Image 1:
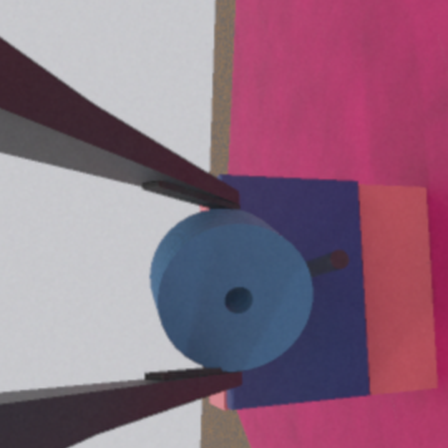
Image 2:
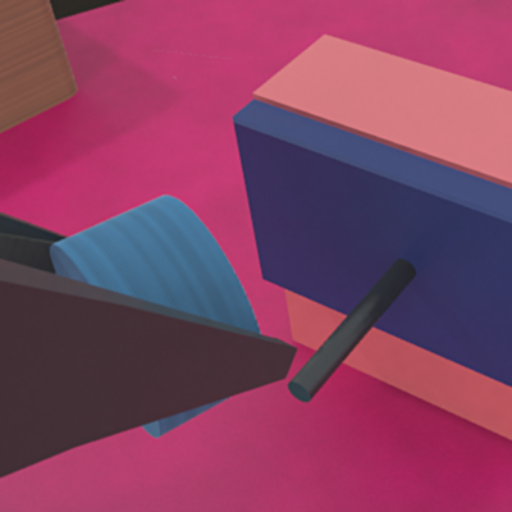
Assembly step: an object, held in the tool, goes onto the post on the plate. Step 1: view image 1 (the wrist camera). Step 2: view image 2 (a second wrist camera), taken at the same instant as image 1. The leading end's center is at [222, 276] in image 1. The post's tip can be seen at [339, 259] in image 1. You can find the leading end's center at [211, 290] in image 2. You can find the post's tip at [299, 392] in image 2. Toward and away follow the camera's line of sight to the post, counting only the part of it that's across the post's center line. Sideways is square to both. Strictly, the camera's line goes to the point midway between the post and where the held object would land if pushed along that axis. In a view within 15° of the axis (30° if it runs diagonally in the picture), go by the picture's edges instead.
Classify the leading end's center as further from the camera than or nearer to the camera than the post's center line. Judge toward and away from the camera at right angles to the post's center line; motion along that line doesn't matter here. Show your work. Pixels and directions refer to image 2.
Image 2: leading end at [211, 290], post at [299, 392]
Image 1: leading end at [222, 276], post at [339, 259]
Let g be the gap along the axis, d the offset away from image 2's camera, and s the offset to the right in image 2
s ≈ -26.8 mm
In image 2 it looks -3.8 mm out along the axis: 0.88 g + 0.47 d + 0.03 s = -3.8
In image 1 it looks -5.6 mm across the axis (down is positive): 0.77 d - 0.64 s = -5.6
Solving: g = 12.4 mm, d = -29.5 mm
Answer: Nearer
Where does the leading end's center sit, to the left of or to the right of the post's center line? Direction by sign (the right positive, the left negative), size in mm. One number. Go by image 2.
-26.8
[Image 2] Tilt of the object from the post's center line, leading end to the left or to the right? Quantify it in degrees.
18° right
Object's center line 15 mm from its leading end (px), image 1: [233, 292]
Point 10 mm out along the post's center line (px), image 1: [351, 255]
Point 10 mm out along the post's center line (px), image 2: [272, 423]
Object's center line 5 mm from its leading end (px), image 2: [187, 302]
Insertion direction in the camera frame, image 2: [0.52, -0.65, 0.56]
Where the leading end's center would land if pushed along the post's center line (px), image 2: [252, 250]
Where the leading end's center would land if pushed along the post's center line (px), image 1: [214, 280]
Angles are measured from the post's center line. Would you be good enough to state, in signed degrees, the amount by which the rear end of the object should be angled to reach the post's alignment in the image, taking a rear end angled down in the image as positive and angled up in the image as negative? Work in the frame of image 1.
-20°
